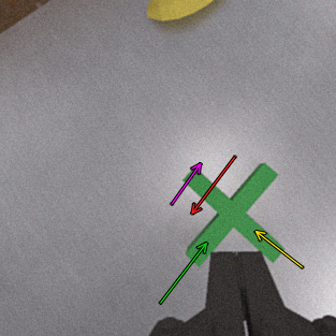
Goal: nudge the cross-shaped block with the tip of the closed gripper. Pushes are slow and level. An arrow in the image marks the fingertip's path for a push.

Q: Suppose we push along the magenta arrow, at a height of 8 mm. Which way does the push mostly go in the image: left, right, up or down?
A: up

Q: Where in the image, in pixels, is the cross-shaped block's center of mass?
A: (231, 212)

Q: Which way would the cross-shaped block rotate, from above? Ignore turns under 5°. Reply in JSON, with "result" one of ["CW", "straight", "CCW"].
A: {"result": "CW"}
